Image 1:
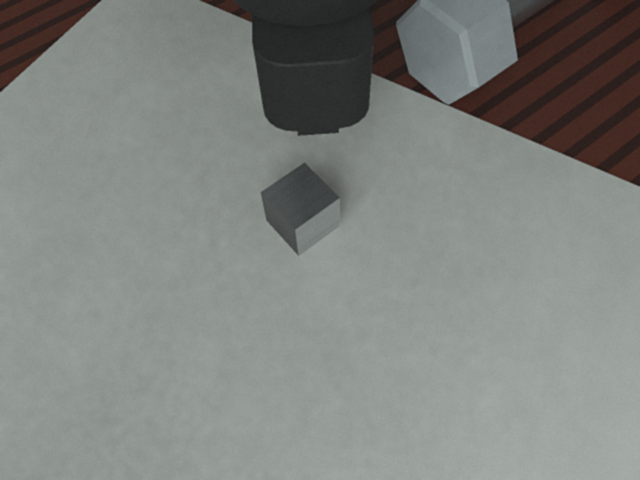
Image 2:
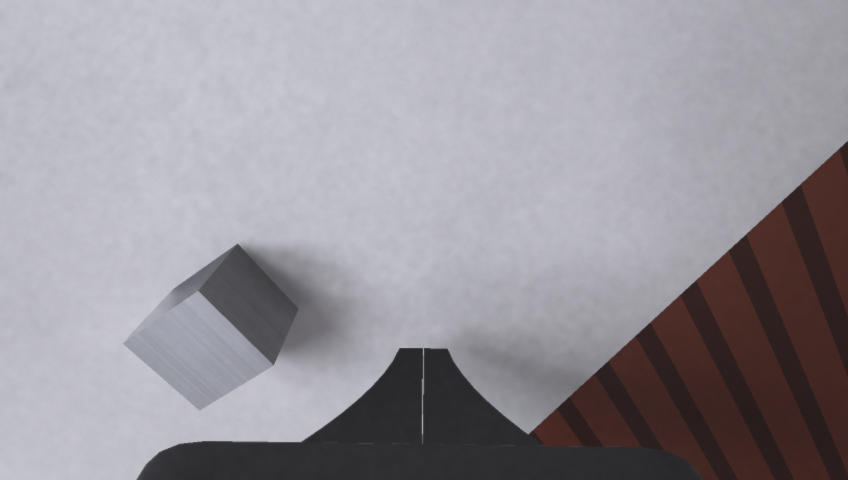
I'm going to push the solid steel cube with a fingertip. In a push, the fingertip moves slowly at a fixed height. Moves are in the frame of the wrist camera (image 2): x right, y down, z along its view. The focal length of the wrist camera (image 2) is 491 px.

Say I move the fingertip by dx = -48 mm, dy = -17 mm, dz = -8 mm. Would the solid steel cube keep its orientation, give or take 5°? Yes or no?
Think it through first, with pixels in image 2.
The push goes from (423, 355) to (250, 299).
In image 2, it goes mostly left.
The center of mass is at (219, 324).
The push's line passes above the center of mass.
Pushing left, above the center of mass, turns it counterclockwise.
Answer: No
